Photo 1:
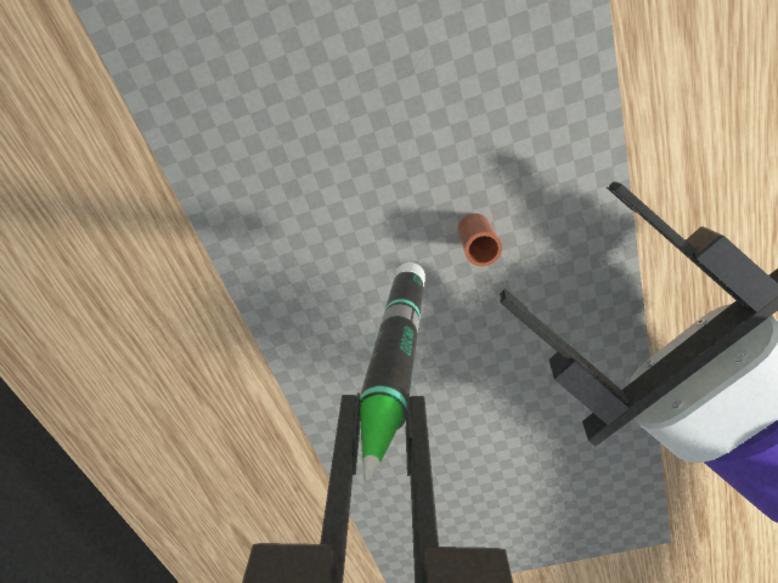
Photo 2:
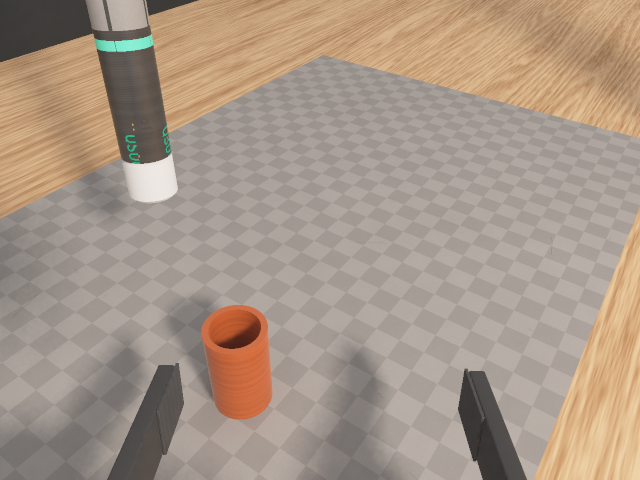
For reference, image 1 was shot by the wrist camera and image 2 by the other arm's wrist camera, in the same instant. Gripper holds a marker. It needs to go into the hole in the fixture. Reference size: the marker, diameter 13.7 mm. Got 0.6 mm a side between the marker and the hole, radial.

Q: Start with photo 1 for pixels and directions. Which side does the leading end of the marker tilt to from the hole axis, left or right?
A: Right
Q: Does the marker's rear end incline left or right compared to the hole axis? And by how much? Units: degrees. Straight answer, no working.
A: 5.2° left
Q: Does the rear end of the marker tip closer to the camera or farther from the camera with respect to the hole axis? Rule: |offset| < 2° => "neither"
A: Closer
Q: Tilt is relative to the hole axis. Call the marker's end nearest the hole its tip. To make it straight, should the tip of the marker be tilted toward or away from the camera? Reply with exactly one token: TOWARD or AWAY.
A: TOWARD
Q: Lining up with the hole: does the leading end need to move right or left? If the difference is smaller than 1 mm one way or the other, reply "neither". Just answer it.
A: Right
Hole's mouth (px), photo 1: (483, 249)
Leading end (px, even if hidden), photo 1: (410, 275)
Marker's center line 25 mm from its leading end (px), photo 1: (405, 297)
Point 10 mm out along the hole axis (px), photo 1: (487, 257)
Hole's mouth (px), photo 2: (234, 328)
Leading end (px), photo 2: (154, 194)
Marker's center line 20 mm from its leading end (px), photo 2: (141, 128)
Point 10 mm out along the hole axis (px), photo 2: (231, 303)
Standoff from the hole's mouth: 26.0 mm
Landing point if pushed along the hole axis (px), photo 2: (169, 261)
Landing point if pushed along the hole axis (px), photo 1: (408, 254)
